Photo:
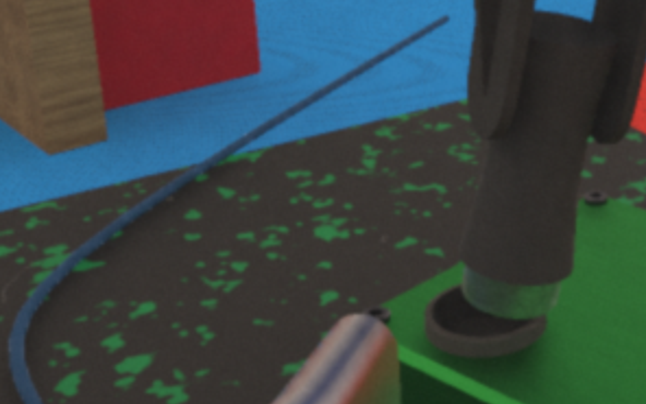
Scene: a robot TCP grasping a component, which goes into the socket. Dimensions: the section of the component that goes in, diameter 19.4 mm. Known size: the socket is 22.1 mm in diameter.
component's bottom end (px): [509, 295]
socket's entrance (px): [486, 308]
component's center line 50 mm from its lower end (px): [553, 60]
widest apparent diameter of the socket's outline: 108 px
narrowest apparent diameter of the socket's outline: 55 px
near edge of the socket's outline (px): [486, 336]
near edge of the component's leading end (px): [510, 318]
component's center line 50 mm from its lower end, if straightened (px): [503, 60]
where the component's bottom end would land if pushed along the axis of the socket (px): [509, 323]
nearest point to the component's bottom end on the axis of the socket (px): [485, 281]
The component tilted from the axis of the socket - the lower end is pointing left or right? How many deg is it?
left, 11°
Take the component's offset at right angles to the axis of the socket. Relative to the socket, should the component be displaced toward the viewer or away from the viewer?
Away from the viewer
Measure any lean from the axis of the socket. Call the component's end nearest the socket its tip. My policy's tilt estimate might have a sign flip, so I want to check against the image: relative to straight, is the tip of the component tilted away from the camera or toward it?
The tip is tilted toward the camera.
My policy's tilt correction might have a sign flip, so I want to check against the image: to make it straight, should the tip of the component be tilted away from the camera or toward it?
The tip should be tilted away from the camera.
